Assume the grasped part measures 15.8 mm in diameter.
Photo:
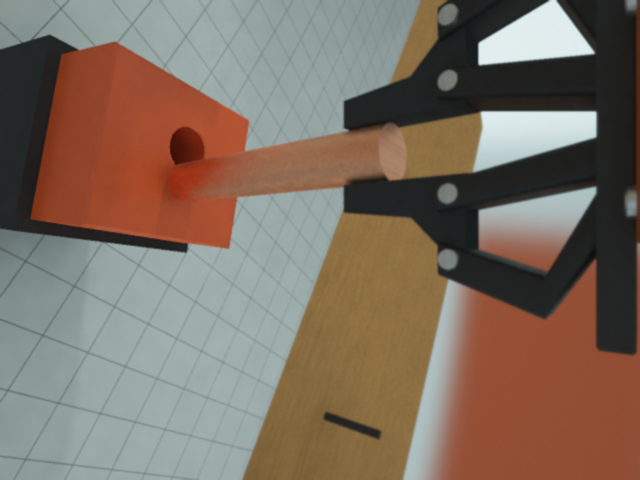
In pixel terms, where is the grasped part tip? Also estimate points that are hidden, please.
[185, 182]
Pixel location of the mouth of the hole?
[188, 149]
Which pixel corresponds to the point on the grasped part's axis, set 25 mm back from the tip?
[224, 177]
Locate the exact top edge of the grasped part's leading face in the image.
[183, 163]
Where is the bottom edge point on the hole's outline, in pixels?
[189, 172]
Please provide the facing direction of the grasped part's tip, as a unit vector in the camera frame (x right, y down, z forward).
[-0.79, 0.00, 0.62]
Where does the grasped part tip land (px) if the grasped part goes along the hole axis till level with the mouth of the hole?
[179, 182]
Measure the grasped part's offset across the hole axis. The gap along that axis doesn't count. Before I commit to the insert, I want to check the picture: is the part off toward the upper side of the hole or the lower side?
It's off toward the lower side in the picture.
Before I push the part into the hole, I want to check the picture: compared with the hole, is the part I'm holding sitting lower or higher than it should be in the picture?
lower
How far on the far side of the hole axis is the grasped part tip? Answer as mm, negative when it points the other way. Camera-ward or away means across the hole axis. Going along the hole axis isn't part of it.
-6
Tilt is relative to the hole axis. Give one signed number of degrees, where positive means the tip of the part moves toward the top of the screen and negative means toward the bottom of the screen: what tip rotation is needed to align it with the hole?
6
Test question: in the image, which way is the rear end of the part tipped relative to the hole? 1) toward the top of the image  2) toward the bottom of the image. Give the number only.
1
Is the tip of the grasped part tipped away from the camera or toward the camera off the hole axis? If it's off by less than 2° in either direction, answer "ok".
Away
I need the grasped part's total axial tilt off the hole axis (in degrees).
9°
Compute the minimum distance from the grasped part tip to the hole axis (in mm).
15 mm
